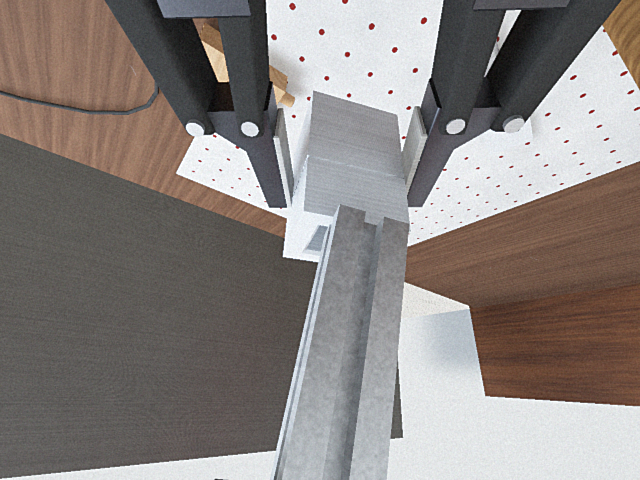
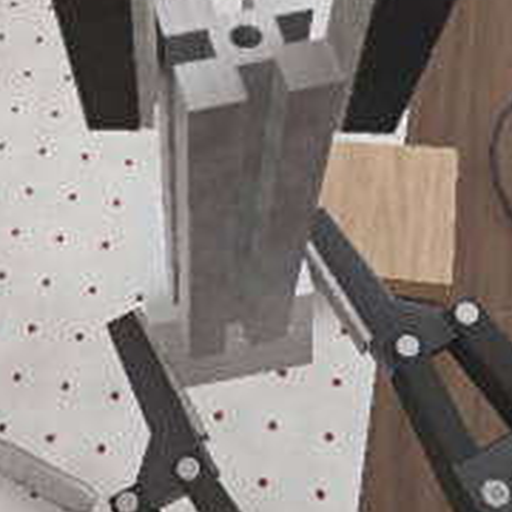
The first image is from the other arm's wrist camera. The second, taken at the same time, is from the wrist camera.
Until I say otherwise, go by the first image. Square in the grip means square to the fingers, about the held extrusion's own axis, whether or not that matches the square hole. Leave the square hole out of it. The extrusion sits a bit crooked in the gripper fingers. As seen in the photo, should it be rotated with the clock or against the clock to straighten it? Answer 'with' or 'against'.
with
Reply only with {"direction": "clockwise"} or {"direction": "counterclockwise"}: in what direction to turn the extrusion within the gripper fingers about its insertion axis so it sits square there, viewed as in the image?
{"direction": "clockwise"}
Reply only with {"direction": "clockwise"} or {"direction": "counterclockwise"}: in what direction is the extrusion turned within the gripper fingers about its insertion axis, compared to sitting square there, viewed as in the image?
{"direction": "counterclockwise"}
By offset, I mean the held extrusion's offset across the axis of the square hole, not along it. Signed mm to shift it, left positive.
7.6 mm
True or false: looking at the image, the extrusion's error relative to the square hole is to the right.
True
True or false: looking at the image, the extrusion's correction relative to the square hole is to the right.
False
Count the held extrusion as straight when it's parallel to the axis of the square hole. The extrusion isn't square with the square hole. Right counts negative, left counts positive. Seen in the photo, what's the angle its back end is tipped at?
10°
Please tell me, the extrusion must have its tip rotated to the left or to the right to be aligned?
To the left.
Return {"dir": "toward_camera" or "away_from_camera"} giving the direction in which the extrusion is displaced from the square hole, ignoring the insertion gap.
{"dir": "toward_camera"}
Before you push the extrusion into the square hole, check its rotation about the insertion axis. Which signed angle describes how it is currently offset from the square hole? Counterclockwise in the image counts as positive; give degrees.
+5°
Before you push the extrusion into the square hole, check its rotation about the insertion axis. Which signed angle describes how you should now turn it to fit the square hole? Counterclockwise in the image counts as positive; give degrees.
-5°
